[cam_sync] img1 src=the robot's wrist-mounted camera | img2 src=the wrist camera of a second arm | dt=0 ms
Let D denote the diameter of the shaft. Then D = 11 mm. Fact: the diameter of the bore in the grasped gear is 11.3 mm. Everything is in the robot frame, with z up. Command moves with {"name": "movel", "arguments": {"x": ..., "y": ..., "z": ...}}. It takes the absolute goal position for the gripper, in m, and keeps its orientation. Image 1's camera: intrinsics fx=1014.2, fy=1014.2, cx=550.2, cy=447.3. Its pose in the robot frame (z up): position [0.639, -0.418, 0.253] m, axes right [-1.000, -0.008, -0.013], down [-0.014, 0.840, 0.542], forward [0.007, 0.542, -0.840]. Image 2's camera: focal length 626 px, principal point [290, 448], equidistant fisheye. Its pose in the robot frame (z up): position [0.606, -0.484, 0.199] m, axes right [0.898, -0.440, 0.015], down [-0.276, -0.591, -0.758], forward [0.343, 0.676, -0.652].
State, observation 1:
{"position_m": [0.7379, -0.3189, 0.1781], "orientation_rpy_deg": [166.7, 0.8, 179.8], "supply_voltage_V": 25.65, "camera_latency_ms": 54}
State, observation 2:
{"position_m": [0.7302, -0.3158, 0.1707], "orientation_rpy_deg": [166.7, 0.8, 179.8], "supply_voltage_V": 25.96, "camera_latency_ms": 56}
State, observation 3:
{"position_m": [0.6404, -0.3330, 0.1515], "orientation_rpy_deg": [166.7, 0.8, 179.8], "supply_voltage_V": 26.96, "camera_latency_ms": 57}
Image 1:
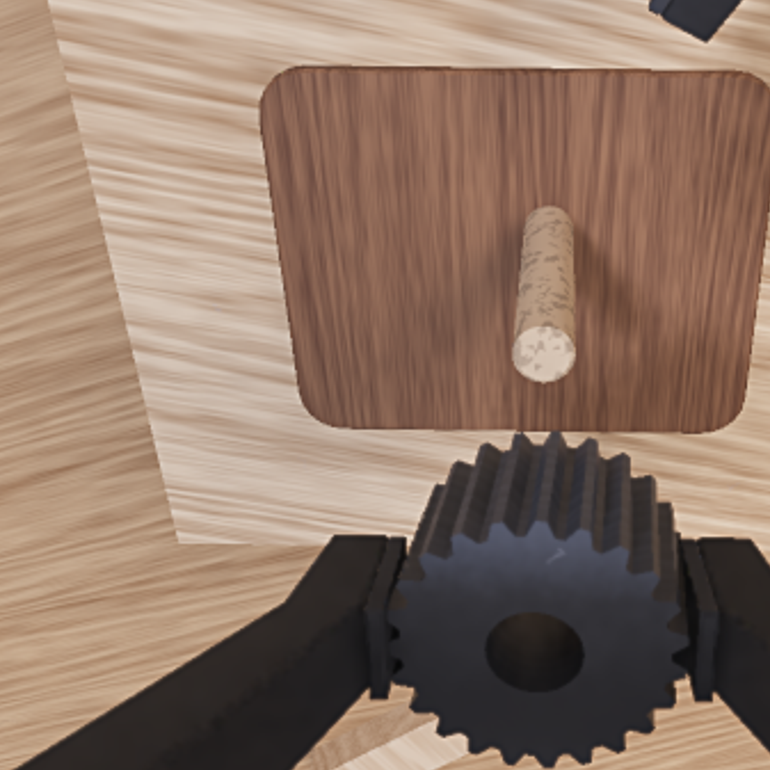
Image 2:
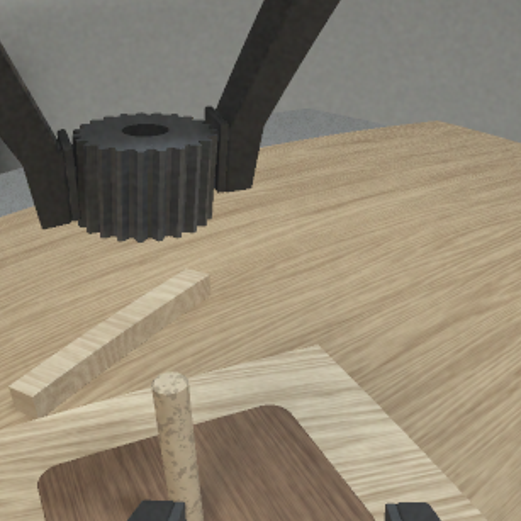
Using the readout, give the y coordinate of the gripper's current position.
-0.3330

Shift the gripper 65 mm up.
{"name": "movel", "arguments": {"x": 0.6404, "y": -0.3330, "z": 0.2165}}

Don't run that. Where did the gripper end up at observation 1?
[0.7379, -0.3189, 0.1781]
